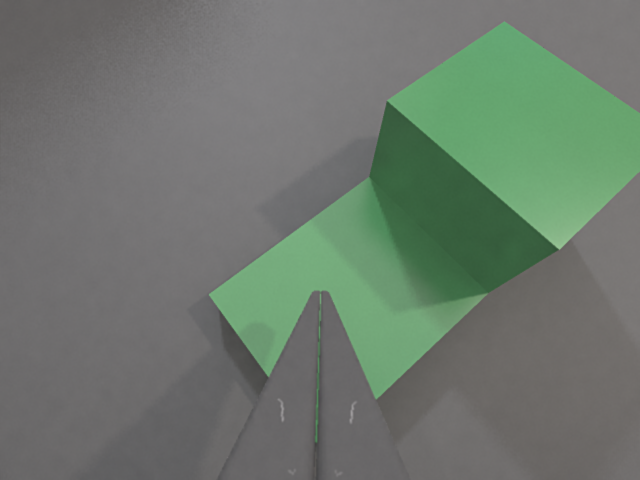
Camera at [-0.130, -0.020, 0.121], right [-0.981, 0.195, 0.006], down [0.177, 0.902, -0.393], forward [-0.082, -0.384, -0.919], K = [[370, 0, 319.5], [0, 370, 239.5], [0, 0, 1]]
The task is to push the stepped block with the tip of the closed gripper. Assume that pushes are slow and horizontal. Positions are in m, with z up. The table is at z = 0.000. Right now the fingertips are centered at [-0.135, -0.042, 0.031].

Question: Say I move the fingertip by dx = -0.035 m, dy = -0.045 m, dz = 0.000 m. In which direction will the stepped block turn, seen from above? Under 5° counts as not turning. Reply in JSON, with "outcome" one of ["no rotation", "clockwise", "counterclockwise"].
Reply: {"outcome": "clockwise"}

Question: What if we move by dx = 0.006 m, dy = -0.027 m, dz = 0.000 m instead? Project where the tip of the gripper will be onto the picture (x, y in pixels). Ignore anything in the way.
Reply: [281, 208]

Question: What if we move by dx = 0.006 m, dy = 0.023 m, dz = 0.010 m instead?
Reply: [315, 403]

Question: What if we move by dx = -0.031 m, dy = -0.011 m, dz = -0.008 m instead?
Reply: [419, 250]
